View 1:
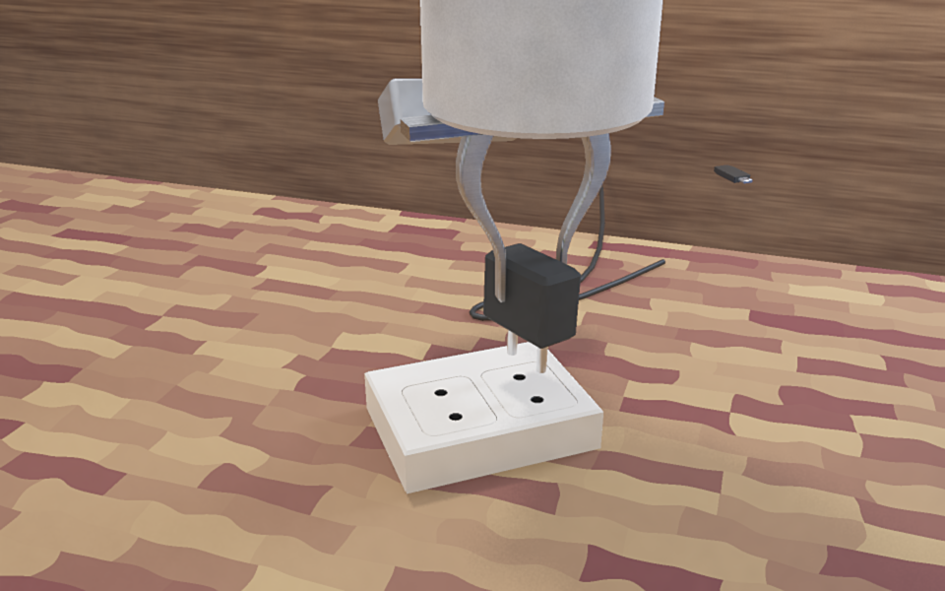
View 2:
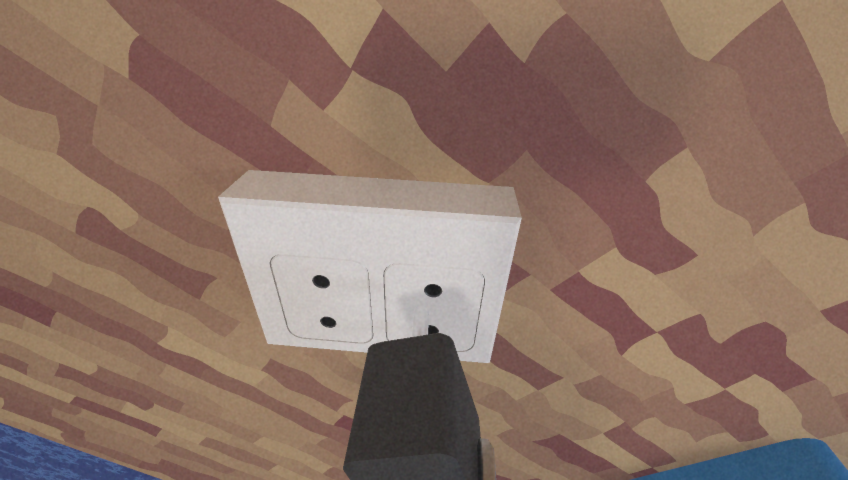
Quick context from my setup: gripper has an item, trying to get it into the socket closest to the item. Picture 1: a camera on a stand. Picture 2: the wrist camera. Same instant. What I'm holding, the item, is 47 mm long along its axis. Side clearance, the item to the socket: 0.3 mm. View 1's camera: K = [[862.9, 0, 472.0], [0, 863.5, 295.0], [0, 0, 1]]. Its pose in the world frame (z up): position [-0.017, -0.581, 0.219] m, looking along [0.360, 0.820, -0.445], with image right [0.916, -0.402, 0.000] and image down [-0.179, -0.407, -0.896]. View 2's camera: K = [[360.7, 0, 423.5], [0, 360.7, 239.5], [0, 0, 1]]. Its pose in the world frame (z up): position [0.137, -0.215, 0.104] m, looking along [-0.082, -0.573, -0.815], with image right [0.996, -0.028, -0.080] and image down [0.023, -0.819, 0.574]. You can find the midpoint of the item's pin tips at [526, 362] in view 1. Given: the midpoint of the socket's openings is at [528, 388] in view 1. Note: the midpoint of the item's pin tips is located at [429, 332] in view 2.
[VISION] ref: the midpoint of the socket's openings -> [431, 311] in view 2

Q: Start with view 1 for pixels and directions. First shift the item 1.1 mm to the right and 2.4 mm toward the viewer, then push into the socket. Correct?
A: Not yet. Swing the item's rear end 2° toward the viewer, pivoting on its tip. Twist it 17° clockwise, as seen from its rear end. Then make that move, and slide it straight in.

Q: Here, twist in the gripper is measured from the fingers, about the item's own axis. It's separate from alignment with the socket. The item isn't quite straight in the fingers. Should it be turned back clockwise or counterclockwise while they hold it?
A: It should be turned back clockwise, 17 degrees.

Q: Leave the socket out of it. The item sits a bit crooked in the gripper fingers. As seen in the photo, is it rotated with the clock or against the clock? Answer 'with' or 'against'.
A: against

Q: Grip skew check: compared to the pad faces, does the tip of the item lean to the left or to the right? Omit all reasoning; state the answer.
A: left
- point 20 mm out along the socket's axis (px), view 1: [529, 347]
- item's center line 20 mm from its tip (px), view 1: [528, 320]
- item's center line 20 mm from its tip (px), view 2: [427, 392]
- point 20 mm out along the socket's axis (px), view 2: [427, 362]
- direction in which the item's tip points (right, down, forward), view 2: [0.04, -0.56, 0.83]
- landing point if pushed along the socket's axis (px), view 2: [431, 306]
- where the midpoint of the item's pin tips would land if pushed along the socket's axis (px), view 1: [525, 385]
